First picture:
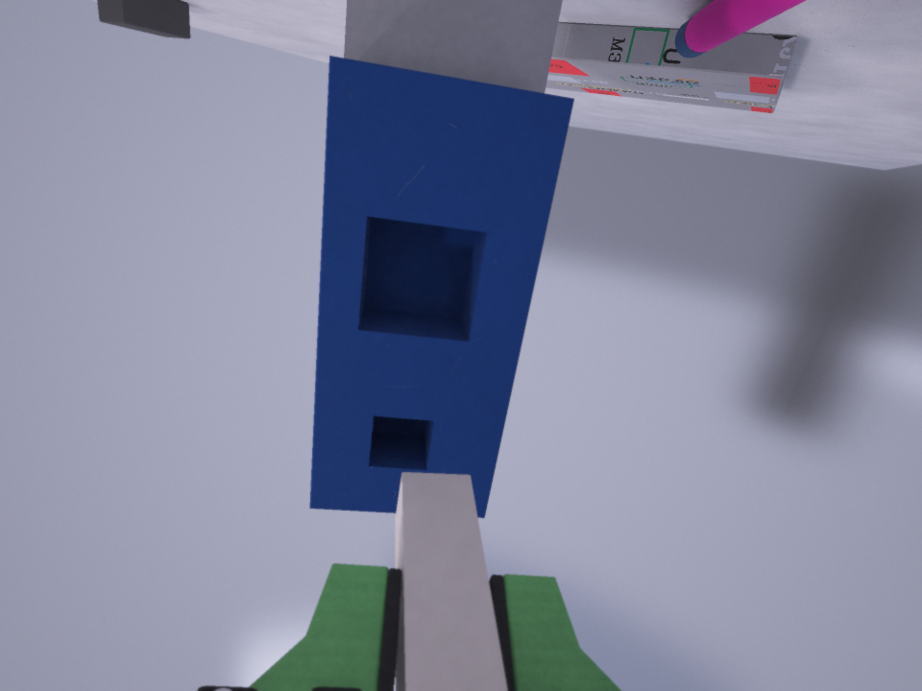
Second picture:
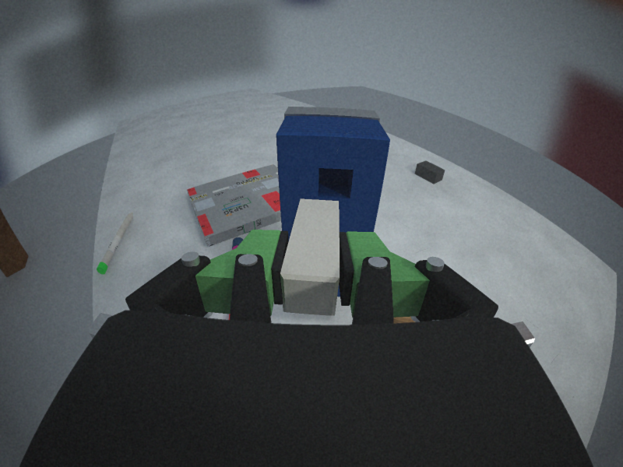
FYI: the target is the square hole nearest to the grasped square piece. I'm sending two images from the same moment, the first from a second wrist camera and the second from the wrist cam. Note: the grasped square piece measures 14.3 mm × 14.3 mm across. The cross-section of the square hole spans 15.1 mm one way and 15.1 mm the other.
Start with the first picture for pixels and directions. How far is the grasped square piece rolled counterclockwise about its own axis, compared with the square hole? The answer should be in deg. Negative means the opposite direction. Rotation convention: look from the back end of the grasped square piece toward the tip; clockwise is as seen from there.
0
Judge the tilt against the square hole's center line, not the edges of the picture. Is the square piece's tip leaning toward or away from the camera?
It's leaning toward the camera.
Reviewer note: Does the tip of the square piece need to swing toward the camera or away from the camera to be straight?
The tip needs to swing 7° away from the camera.
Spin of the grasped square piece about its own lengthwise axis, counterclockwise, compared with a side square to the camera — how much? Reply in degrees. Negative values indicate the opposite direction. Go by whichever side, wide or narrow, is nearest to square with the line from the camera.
-11
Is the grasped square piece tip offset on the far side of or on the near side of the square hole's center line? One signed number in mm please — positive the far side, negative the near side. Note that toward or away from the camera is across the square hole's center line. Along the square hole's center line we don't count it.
-1.4
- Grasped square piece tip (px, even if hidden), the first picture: (431, 494)
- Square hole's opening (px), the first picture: (400, 443)
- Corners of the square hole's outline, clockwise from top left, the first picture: (373, 415), (434, 420), (426, 470), (368, 466)
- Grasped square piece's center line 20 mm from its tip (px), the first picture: (438, 577)
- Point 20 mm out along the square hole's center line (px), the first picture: (399, 496)
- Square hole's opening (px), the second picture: (335, 183)
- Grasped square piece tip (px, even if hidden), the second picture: (319, 215)
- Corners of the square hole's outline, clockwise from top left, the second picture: (318, 168), (353, 169), (350, 198), (317, 197)
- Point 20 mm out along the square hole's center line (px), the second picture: (336, 209)
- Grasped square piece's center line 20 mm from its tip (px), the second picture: (315, 245)
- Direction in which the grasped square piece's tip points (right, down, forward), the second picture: [0.07, -0.53, 0.84]
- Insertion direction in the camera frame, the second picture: [0.04, -0.64, 0.77]
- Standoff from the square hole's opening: 21.6 mm
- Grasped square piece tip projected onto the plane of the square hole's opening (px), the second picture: (320, 187)
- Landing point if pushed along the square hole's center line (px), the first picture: (428, 438)
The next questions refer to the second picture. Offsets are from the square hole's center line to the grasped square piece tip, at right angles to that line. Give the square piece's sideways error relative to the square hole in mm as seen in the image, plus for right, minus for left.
-6.8 mm
